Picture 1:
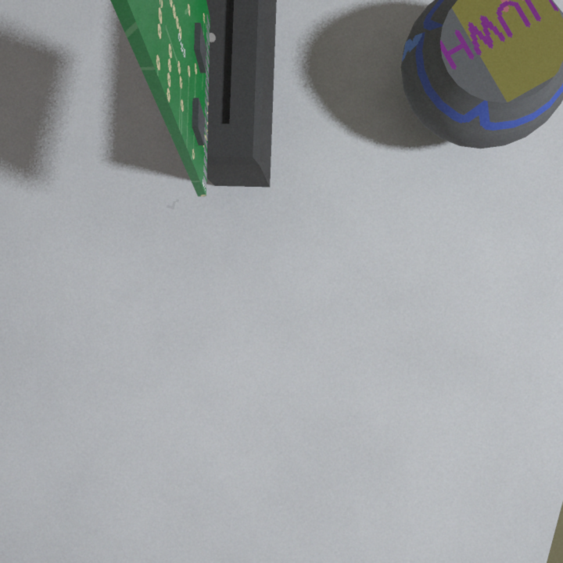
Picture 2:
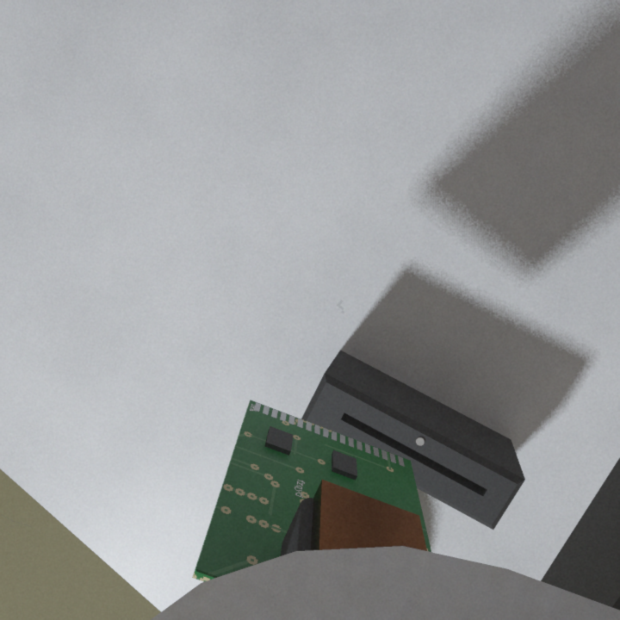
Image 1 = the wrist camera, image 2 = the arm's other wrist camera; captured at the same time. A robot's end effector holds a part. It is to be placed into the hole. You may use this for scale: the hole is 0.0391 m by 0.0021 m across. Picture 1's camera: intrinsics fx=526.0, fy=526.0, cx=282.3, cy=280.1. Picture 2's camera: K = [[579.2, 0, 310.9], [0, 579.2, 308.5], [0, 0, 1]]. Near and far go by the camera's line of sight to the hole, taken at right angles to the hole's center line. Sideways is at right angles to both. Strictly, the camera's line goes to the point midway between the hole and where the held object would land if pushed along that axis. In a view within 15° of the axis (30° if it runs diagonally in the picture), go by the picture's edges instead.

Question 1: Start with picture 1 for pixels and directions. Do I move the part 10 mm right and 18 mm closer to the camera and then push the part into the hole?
No. That move goes the wrong way. Swing the part's tail end 7.8 degrees left and 9.1 degrees closer to the camera, pivoting on its leading end. Roll it 3.1 degrees clockwise, as seen from its tail end. Shift the part 10 mm right and 18 mm farther from the camera. Then slide it straight in.

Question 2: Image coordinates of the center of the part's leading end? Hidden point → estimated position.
x=204, y=104

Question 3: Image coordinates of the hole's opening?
x=228, y=38

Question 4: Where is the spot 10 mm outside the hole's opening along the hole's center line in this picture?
x=219, y=15

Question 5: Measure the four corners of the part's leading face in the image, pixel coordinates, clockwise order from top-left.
x=202, y=19, x=210, y=19, x=206, y=196, x=198, y=196

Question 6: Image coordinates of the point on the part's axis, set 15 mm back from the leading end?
x=190, y=56

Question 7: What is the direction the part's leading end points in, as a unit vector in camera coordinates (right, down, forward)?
[0.01, 0.21, 0.98]

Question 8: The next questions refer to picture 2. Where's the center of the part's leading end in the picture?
x=329, y=432

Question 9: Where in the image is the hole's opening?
x=412, y=454

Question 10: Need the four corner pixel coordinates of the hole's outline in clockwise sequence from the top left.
x=344, y=412, x=487, y=489, x=483, y=496, x=340, y=419

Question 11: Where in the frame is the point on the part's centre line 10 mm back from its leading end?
x=329, y=456

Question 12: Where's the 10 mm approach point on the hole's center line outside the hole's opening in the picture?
x=411, y=471

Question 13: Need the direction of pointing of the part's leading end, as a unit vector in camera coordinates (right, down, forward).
[0.04, -0.29, 0.96]

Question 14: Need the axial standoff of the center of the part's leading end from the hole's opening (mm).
16

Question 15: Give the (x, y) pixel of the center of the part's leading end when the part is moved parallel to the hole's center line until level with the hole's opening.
x=340, y=409

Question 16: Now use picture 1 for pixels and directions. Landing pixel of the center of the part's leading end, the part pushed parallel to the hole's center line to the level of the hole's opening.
x=219, y=128
